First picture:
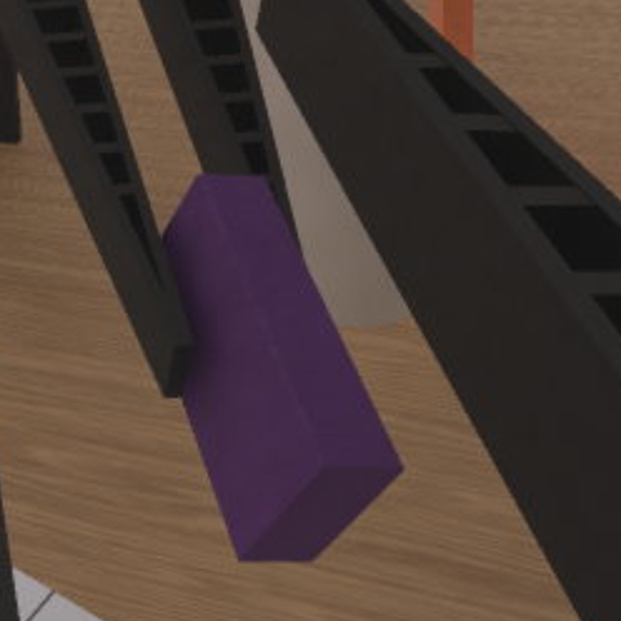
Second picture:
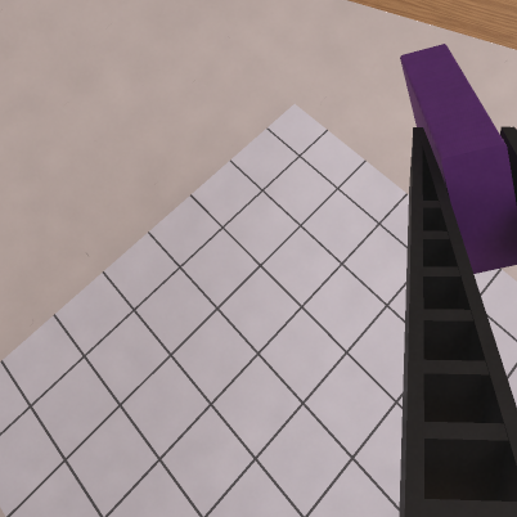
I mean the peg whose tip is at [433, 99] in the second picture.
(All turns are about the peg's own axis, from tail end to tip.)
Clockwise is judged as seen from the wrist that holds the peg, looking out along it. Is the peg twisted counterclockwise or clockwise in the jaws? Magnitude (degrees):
Counterclockwise, 15°
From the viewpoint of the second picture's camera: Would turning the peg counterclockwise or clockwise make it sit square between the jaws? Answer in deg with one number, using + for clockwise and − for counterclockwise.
+15
